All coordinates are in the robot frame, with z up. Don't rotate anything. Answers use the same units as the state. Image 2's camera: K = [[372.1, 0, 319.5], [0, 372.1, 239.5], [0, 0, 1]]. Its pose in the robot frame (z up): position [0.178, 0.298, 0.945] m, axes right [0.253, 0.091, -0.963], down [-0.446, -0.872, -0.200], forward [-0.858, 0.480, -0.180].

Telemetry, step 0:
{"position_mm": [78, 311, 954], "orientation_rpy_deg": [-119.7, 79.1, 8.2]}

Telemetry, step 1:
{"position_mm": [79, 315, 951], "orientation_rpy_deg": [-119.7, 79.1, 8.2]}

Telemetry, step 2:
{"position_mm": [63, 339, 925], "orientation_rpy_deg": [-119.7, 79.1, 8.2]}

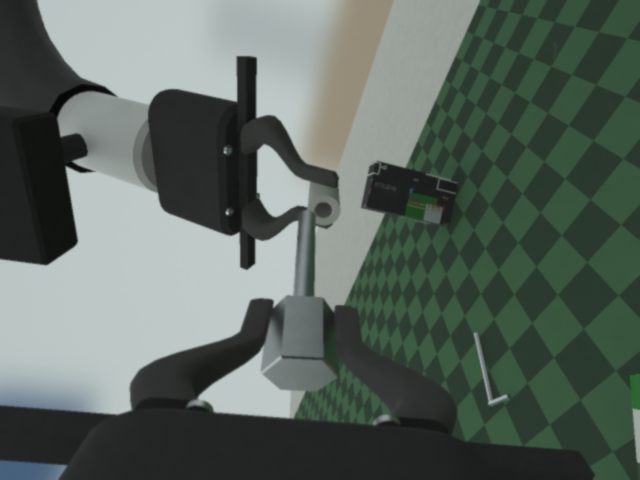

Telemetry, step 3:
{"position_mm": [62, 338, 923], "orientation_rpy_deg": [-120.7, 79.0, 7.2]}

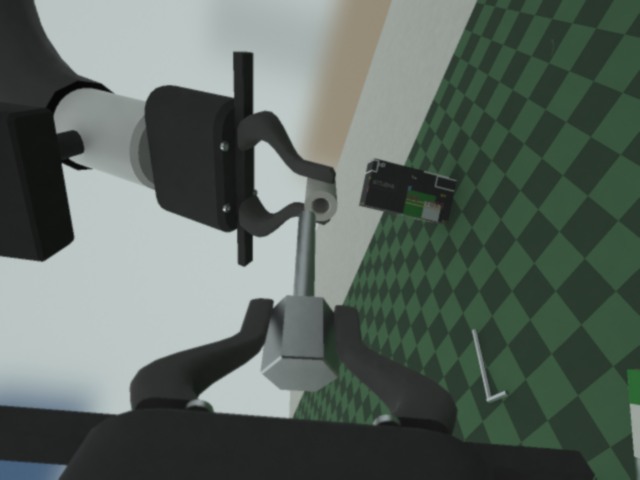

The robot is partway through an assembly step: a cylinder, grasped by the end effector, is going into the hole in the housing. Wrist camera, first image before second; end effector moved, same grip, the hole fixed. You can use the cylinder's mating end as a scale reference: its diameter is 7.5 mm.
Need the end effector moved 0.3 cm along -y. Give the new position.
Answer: [62, 335, 923]
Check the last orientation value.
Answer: [-120.7, 79.0, 7.2]
